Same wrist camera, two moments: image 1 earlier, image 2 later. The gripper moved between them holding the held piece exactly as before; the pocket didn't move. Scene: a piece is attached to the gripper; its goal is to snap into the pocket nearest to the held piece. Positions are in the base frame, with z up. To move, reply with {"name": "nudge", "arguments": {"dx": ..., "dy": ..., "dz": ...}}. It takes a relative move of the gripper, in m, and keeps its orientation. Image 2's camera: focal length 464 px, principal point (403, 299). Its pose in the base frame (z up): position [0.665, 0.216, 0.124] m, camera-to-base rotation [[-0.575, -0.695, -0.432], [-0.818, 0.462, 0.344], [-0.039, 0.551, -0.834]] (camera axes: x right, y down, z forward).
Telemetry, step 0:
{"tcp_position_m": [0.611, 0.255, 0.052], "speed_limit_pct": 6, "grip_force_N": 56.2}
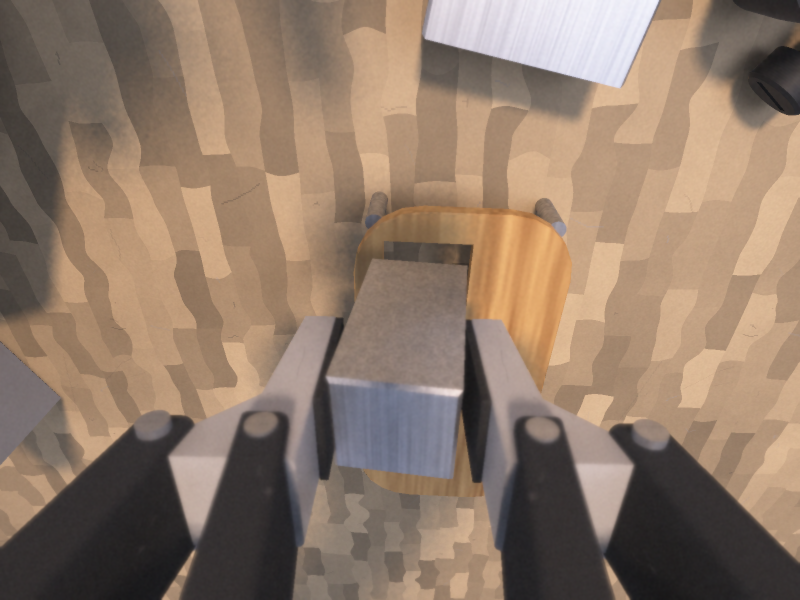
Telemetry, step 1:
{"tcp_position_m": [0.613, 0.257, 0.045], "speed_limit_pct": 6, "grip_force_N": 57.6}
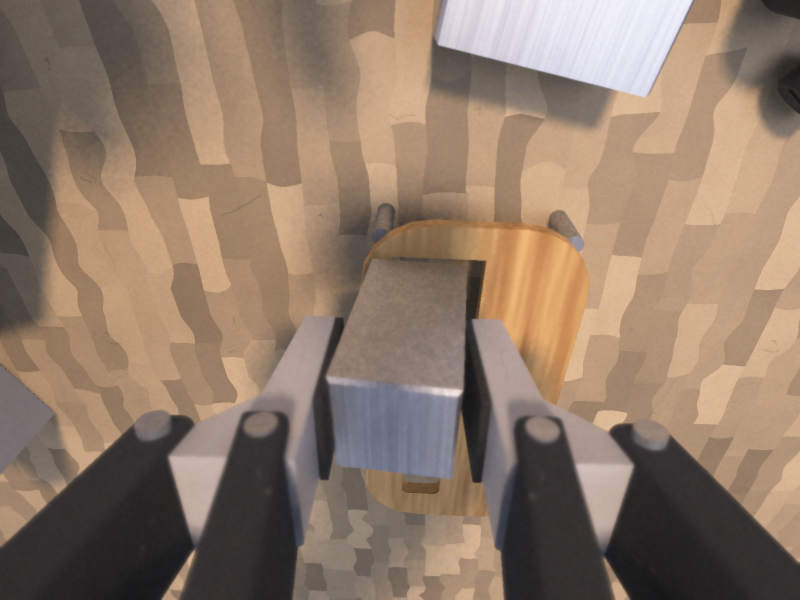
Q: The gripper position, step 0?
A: [0.611, 0.255, 0.052]
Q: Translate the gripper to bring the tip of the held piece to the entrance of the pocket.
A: {"name": "nudge", "arguments": {"dx": -0.003, "dy": -0.003, "dz": -0.002}}
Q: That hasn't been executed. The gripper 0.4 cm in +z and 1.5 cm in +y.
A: {"name": "nudge", "arguments": {"dx": 0.000, "dy": 0.015, "dz": 0.004}}
